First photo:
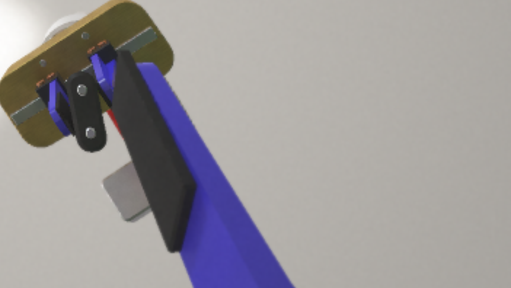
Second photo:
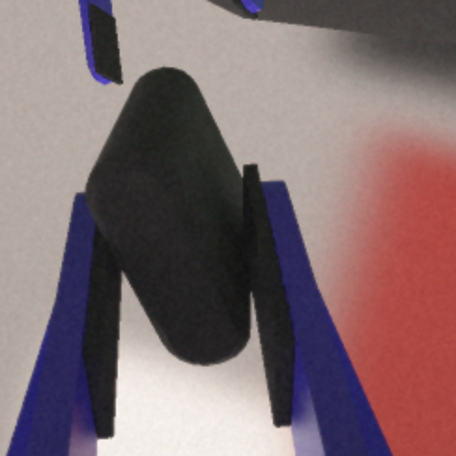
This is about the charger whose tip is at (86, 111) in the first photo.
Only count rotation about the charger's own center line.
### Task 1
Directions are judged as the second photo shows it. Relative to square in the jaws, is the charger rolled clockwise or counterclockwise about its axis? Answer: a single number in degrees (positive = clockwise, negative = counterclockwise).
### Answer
-22
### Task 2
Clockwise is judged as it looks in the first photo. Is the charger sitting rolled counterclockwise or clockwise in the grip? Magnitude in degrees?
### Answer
Clockwise, 22 degrees
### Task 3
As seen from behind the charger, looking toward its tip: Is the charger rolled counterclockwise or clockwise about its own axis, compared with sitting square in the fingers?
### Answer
Counterclockwise
